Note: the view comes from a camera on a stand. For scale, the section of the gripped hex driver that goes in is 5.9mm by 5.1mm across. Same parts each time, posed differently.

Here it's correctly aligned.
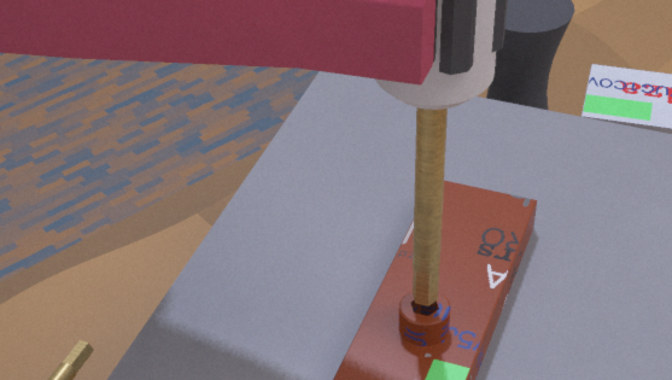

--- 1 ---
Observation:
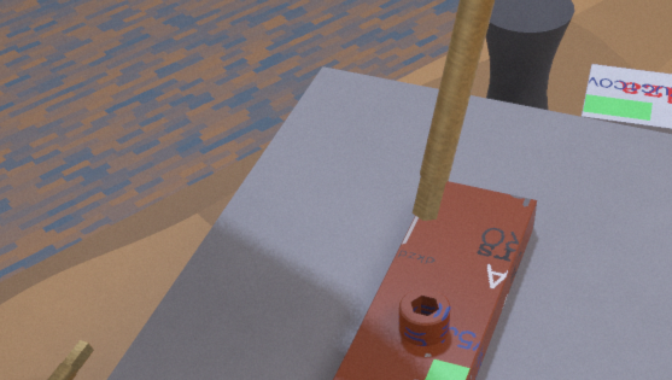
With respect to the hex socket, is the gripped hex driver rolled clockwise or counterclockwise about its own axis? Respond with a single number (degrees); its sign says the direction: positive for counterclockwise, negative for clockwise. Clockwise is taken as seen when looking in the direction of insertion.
-22
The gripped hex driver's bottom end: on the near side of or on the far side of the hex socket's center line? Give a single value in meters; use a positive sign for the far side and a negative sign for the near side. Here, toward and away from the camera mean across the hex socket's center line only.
-0.003
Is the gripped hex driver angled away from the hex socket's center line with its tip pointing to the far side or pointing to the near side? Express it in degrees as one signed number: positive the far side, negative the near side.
1
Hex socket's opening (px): (424, 305)
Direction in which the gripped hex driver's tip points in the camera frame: [-0.14, 0.69, 0.71]

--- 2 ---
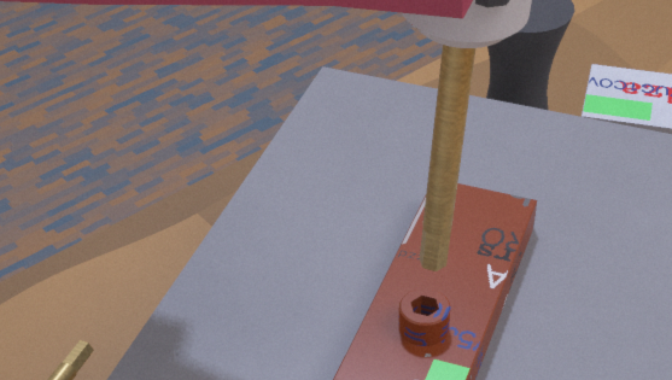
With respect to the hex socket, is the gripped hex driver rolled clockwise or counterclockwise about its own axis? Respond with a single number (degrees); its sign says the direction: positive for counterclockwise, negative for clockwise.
0
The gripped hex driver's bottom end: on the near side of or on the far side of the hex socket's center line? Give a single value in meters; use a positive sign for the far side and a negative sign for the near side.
-0.006
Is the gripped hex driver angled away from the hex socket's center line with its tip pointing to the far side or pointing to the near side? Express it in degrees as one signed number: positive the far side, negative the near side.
-1
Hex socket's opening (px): (424, 305)
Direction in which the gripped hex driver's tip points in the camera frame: [-0.05, 0.72, 0.69]
